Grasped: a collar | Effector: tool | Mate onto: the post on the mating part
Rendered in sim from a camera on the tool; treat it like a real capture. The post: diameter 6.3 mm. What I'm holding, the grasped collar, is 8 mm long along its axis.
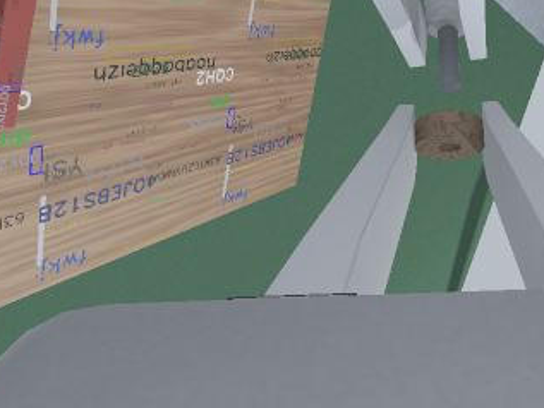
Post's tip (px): [450, 88]
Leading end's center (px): [448, 123]
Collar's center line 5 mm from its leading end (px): [449, 139]
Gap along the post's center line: 10 mm
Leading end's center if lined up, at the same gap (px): [451, 119]
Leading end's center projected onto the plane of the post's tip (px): [447, 94]
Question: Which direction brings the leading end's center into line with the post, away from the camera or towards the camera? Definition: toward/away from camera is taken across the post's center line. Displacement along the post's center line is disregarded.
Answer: Towards
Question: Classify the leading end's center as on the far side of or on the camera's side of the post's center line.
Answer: Far side
